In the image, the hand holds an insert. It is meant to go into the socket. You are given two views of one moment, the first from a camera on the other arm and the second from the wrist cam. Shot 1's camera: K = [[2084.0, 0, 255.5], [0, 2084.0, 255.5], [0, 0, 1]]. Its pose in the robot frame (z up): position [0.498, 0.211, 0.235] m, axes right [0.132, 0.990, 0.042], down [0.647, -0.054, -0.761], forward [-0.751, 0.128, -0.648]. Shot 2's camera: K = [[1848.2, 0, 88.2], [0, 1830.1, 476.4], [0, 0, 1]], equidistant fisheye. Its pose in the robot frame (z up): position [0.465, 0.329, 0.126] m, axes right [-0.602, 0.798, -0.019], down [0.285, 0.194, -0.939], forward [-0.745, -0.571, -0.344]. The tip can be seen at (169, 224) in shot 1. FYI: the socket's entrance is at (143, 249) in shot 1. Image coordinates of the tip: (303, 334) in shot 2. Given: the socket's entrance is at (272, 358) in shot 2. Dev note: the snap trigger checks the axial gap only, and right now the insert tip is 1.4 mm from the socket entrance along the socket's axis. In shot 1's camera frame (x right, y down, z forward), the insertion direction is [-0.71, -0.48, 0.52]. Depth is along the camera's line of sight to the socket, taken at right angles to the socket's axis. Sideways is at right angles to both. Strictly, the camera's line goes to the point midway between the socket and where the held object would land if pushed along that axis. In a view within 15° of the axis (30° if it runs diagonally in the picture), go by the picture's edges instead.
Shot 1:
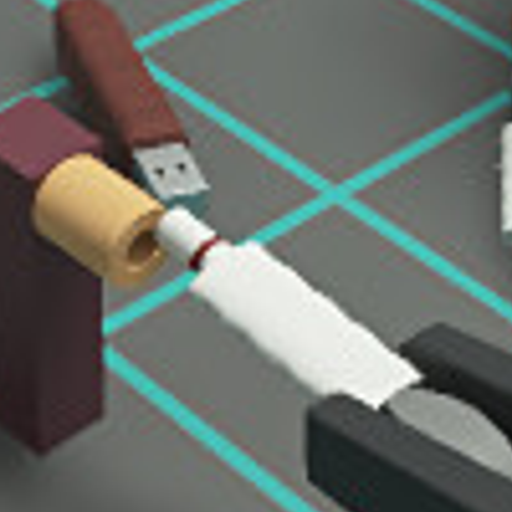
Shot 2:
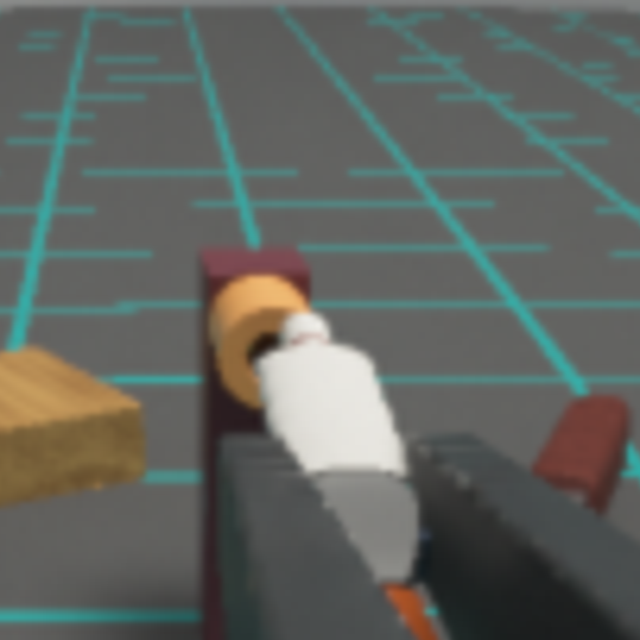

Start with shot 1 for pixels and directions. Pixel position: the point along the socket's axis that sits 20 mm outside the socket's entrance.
(260, 330)
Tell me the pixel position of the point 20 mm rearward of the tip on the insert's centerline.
(285, 318)
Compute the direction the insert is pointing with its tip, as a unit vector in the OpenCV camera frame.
[-0.70, -0.56, 0.45]
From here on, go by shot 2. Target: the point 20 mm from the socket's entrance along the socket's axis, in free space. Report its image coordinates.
(295, 416)
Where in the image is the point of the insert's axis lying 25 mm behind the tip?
(332, 433)
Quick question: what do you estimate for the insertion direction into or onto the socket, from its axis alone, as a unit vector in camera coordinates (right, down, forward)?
[-0.01, -0.34, 0.94]
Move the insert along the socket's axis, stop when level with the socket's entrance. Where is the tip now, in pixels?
(301, 330)
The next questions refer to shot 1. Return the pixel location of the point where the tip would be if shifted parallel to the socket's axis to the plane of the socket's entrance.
(162, 219)
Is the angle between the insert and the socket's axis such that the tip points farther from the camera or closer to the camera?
closer
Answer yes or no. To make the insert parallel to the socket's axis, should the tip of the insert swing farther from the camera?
yes
